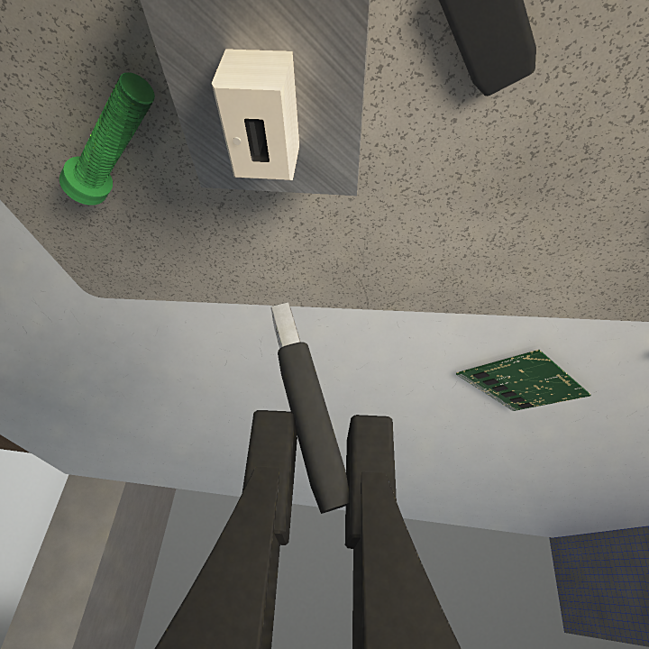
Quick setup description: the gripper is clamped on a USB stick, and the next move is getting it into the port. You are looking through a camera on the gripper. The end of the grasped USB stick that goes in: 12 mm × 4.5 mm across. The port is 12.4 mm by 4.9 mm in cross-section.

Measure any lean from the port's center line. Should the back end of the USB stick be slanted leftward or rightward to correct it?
It should be slanted leftward.

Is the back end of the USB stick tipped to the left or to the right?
right

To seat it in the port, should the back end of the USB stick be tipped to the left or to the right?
left

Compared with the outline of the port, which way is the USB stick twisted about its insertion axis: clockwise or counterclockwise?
It's twisted clockwise.

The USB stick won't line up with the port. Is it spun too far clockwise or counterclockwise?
It's spun 2° too far clockwise.

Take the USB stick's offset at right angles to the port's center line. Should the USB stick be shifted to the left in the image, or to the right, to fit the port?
It should be shifted to the left.

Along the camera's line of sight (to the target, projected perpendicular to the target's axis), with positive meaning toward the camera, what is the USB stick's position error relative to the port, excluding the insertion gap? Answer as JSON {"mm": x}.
{"mm": -17.8}
